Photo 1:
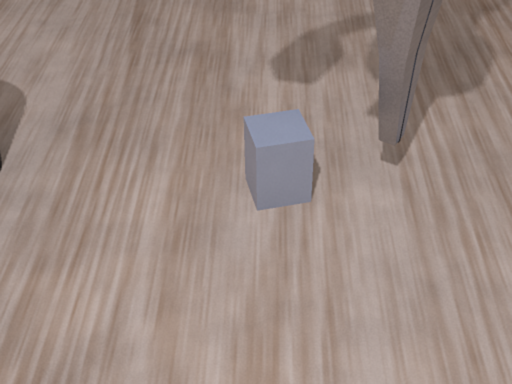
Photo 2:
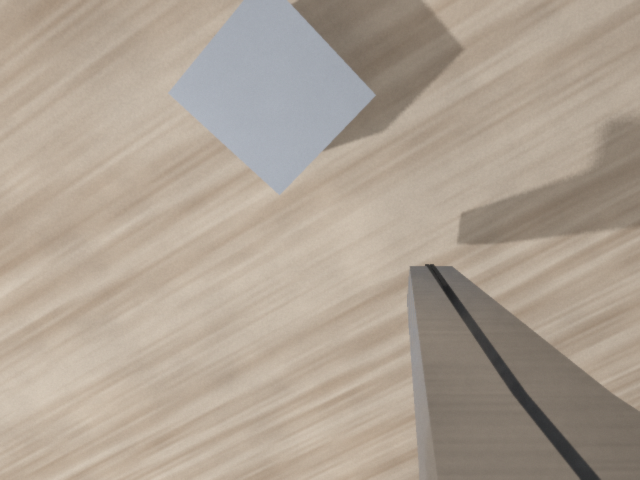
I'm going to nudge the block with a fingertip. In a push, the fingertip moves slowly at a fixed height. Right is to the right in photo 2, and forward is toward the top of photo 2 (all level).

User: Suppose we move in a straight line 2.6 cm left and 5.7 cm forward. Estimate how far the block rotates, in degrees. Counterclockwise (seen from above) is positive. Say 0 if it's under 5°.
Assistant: 32

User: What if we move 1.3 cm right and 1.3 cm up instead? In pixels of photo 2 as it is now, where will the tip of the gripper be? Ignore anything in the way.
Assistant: (484, 300)
